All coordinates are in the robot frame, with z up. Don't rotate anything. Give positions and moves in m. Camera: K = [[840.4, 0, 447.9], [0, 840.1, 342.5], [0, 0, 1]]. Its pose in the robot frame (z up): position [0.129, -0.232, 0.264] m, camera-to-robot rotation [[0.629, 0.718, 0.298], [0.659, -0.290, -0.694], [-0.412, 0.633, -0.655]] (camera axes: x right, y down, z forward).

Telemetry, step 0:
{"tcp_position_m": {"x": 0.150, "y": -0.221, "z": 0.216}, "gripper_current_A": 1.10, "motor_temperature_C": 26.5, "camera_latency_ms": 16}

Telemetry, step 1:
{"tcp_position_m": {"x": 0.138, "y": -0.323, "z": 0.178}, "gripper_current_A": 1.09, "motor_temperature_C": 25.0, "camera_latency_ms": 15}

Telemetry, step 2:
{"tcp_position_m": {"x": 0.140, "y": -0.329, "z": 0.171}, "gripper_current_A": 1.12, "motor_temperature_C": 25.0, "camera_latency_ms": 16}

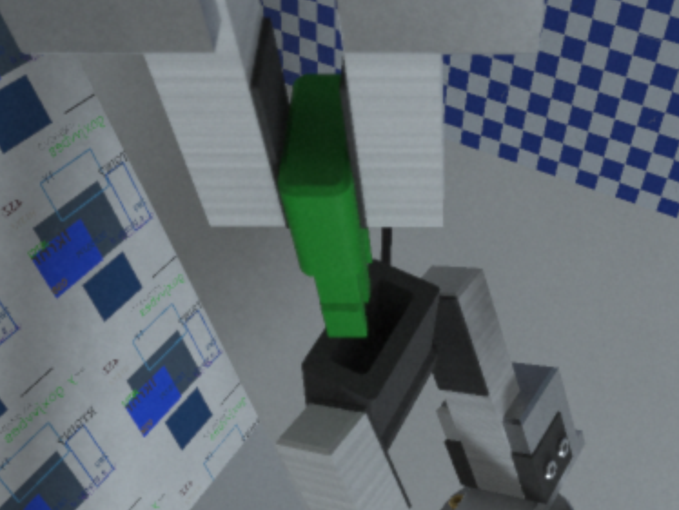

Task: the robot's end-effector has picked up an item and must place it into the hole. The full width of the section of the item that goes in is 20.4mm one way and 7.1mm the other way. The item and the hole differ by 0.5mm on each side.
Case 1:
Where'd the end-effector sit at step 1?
{"x": 0.138, "y": -0.323, "z": 0.178}

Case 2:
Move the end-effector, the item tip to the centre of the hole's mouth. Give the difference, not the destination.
{"x": 0.008, "y": -0.003, "z": -0.001}
